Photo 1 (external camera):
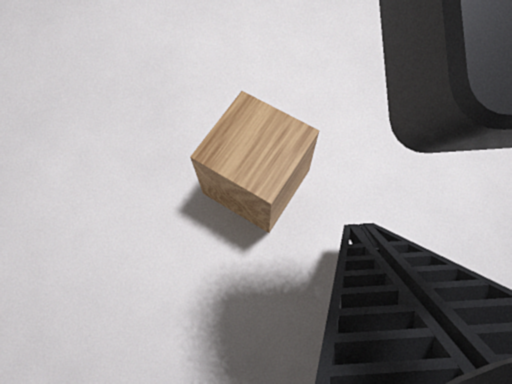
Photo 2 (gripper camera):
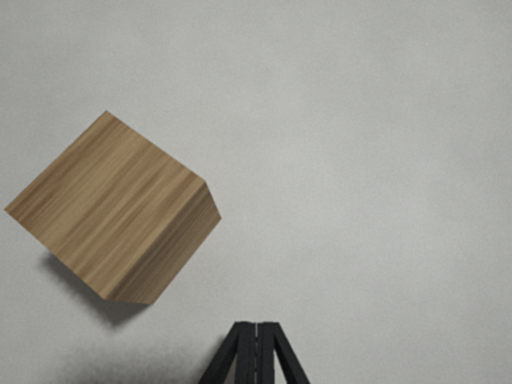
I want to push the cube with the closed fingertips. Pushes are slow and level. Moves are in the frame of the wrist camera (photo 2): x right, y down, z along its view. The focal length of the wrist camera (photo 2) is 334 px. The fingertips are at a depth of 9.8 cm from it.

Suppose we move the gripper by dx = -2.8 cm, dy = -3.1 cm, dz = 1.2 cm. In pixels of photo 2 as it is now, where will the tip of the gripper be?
(171, 217)

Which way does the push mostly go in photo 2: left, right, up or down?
up

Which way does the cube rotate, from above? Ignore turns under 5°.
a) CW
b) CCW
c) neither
b
